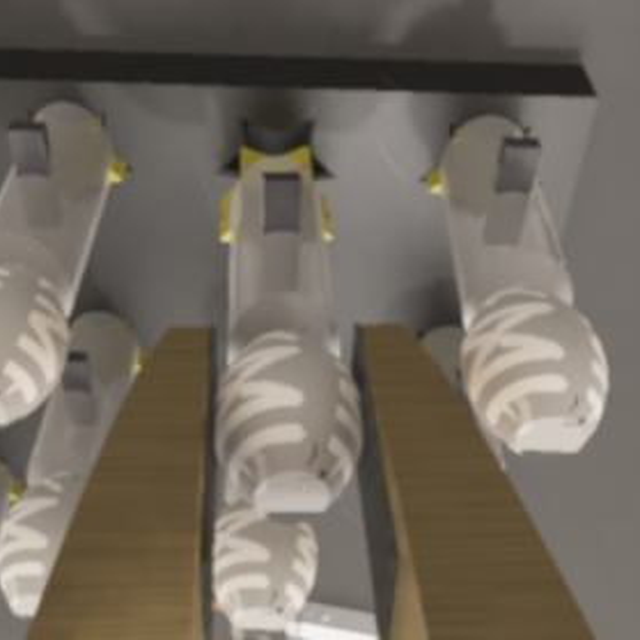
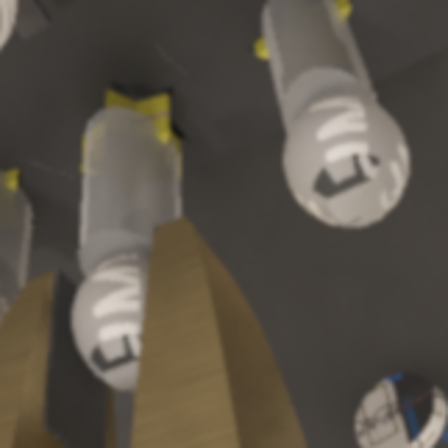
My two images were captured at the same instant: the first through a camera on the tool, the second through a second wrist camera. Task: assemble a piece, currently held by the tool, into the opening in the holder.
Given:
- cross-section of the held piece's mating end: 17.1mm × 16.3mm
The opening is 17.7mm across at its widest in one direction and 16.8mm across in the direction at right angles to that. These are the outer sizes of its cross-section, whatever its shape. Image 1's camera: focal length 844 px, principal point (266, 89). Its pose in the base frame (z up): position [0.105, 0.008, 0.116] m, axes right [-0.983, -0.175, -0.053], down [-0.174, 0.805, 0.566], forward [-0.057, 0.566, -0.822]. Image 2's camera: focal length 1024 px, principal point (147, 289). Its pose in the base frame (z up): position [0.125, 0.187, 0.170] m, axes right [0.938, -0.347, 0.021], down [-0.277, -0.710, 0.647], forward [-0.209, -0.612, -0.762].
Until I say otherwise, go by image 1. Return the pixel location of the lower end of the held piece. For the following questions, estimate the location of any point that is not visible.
(274, 182)

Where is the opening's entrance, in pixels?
(275, 160)

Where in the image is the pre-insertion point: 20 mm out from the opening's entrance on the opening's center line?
(269, 248)

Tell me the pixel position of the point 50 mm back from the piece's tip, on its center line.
(289, 448)

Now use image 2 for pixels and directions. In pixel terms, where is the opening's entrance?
(139, 123)

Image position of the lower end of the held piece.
(133, 124)

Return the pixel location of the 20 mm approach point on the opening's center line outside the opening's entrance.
(141, 186)

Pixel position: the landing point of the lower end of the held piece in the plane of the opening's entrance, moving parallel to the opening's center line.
(133, 114)

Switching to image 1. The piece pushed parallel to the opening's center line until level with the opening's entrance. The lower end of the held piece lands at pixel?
(275, 170)

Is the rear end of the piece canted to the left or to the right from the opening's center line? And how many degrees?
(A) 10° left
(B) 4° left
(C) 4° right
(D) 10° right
C

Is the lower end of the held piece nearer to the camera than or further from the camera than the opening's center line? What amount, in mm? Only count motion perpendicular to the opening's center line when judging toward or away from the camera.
Further, 2.1 mm

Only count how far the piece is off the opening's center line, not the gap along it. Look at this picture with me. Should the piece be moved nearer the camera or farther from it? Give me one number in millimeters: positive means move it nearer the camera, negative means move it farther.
+2.1 mm

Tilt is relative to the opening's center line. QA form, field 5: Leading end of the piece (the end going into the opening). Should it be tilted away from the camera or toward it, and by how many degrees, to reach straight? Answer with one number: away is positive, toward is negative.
-6°

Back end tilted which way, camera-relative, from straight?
Toward the camera.

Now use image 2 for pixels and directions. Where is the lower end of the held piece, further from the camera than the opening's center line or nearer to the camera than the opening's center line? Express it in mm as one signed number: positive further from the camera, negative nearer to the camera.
-1.9

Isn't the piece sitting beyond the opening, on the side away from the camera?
No
